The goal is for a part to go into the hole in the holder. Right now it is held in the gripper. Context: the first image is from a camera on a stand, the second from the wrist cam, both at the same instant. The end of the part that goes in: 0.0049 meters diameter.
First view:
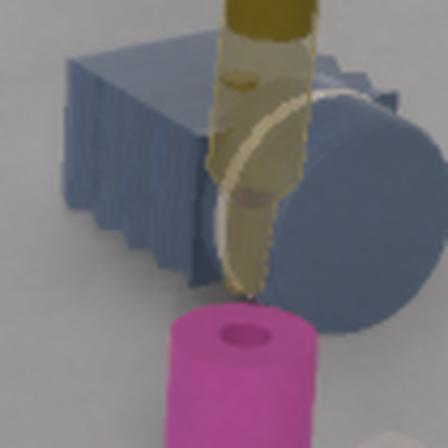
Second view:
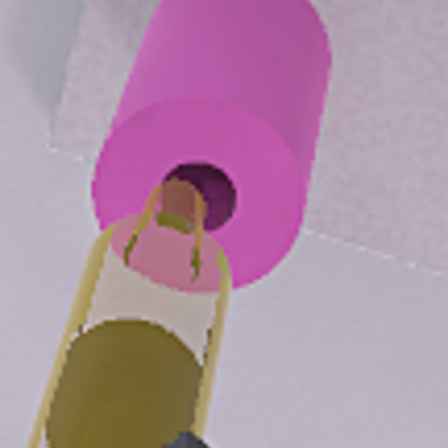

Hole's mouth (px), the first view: (244, 335)
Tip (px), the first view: (243, 286)
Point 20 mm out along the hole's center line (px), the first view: (255, 149)
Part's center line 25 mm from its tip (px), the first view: (266, 51)
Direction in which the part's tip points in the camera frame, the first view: [-0.06, 0.92, 0.39]
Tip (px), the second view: (175, 206)
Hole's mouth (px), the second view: (198, 197)
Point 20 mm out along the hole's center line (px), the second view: (162, 323)
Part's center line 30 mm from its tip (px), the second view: (127, 402)
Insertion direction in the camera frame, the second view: [0.07, -0.51, 0.86]
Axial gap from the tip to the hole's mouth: 4.6 mm
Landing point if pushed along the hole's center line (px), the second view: (183, 180)
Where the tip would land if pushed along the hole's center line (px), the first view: (240, 328)
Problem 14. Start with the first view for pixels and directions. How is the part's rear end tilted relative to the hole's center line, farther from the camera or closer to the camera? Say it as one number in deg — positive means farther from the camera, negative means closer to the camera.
+1
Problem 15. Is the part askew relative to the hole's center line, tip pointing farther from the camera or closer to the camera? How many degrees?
Closer, 1°
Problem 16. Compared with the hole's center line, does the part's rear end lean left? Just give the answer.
No
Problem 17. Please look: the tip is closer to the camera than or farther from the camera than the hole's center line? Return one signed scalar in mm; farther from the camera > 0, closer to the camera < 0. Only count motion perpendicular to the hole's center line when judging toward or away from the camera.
+1.5
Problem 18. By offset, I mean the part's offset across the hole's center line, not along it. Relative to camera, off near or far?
Far
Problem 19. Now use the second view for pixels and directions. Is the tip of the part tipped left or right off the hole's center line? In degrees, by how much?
Left, 1°
